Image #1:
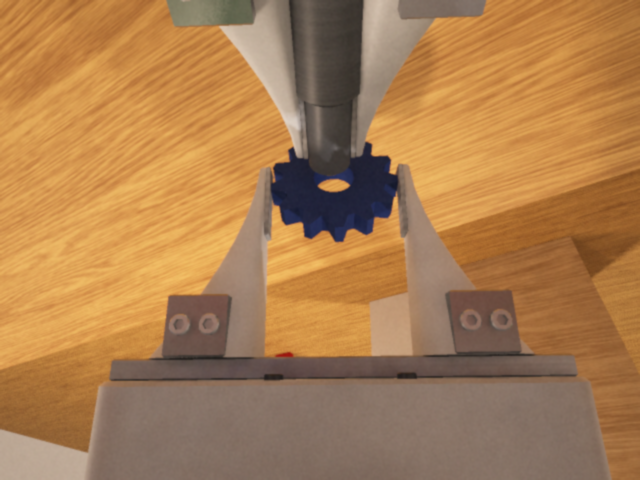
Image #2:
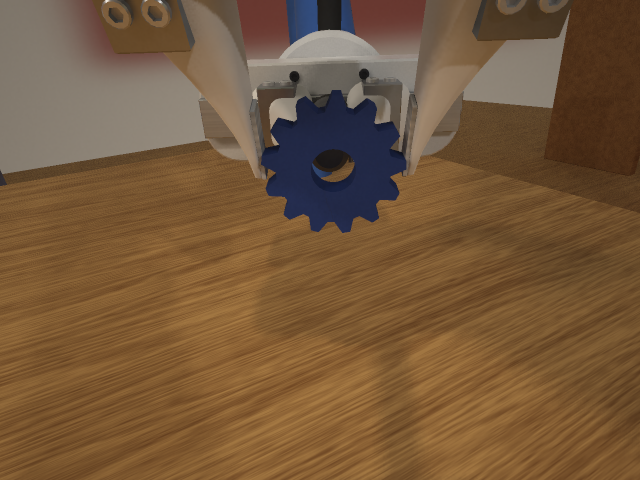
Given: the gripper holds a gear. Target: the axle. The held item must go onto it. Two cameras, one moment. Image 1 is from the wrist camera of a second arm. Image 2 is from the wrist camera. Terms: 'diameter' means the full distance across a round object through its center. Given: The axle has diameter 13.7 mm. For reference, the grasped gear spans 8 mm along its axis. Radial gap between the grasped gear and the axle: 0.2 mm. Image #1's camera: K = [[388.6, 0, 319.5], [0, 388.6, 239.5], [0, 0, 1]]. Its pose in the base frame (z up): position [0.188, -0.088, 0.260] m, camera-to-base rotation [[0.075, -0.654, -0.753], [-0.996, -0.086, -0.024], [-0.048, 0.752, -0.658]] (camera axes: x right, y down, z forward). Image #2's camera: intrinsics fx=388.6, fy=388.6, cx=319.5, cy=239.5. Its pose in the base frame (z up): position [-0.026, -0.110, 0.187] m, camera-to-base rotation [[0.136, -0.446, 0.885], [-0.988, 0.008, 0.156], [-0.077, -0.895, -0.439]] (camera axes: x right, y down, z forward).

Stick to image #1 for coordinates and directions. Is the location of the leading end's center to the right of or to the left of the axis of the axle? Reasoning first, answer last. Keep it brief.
Leading end at (333, 176), axle at (329, 166)
Gap along the axis ≈ 5.6 mm
Pushed straight on, it lands at (333, 164)
Its miss has a component of 4.0 px right
Scale that way ≈ 2.94 px/mm
Offset = 4.0 / 2.94 = 1.4 mm
Answer: Right
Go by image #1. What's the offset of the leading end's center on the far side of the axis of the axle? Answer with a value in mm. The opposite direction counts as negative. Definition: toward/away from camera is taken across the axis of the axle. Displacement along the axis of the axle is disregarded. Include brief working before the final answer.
Image #1: leading end at (333, 176), axle at (329, 166)
Image #2: leading end at (333, 162), axle at (329, 154)
Let g be the gap along the axis, d the offset away from image #1's camera, and s the offset to the right in image #1
s ≈ 1.4 mm
In image #1 it looks 3.8 mm out along the axis: 0.75 g - 0.66 d = 3.8
In image #2 it looks 2.3 mm out along the axis: 0.29 g + 0.96 d - 0.04 s = 2.3
Solving: g = 5.7 mm, d = 0.7 mm
Answer: 0.7
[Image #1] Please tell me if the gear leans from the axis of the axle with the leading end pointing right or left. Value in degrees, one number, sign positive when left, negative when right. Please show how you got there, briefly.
Leading end at (333, 176)
10 mm back along its center line: (333, 196)
If it were straight, that would be at (333, 196)
The difference has a component of 0.0 px right
At about 2.68 px/mm, that's 0.0 / 2.68 = 0.0 mm
Its rear end leans asin(0.0 / 10) = 0° that way
Answer: 0
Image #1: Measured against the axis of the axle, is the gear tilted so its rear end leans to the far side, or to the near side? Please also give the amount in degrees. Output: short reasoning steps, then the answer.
Leading end at (333, 176)
10 mm back along its center line: (333, 196)
If it were straight, that would be at (333, 196)
The difference has a component of 0.7 px to the far side
At about 1.92 px/mm, that's 0.7 / 1.92 = 0.4 mm
Its rear end leans asin(0.4 / 10) = 2° that way, so its leading end points to the near side
Answer: 2 deg to the far side
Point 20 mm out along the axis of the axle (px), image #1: (330, 206)
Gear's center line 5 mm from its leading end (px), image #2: (333, 167)
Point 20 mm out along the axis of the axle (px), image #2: (328, 175)
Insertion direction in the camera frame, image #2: [0.03, -0.49, 0.87]
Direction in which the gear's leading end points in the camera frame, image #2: [0.02, -0.52, 0.85]
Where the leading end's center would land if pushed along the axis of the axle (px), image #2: (333, 156)
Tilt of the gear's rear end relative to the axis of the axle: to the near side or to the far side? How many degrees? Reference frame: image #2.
2 deg to the far side
